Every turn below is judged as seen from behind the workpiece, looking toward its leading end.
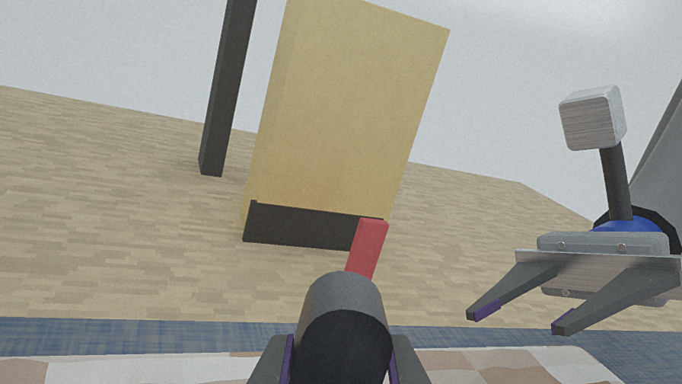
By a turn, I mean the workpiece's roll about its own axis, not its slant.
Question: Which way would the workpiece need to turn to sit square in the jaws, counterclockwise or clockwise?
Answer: counterclockwise
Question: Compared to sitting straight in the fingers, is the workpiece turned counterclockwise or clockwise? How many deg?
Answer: clockwise, 15°
